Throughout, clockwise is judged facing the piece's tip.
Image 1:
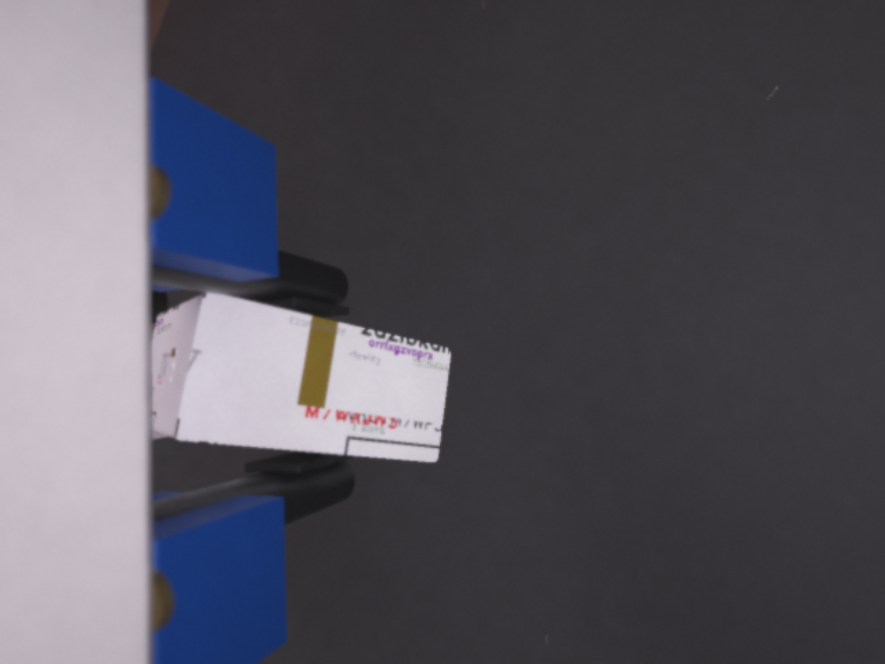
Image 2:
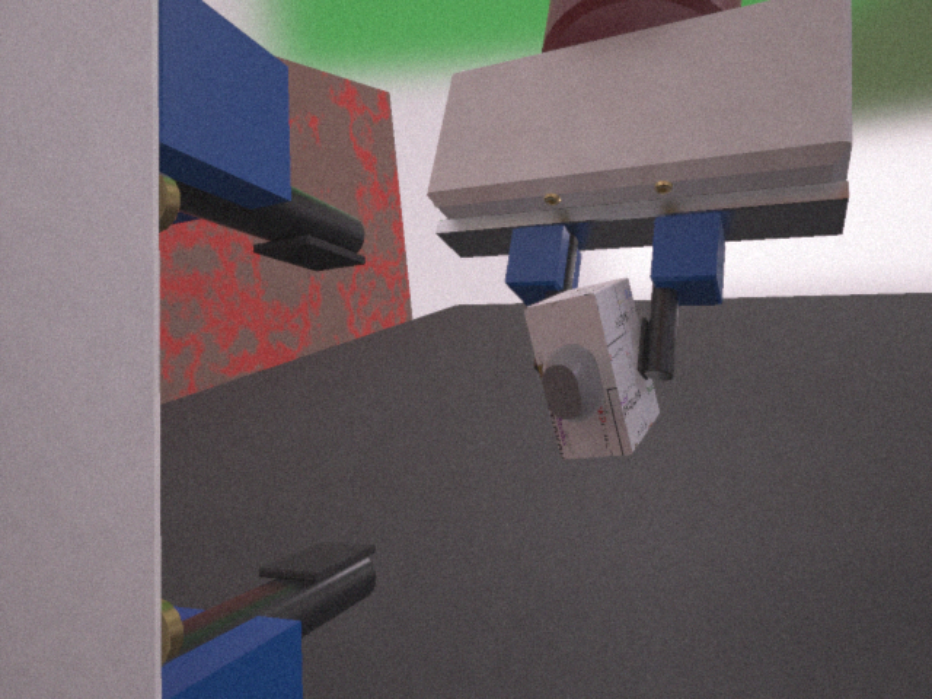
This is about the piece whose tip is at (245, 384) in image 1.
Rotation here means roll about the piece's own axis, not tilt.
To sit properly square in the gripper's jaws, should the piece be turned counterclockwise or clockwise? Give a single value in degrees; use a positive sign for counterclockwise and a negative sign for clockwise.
-11

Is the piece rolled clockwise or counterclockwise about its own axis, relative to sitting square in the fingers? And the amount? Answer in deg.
counterclockwise, 11°
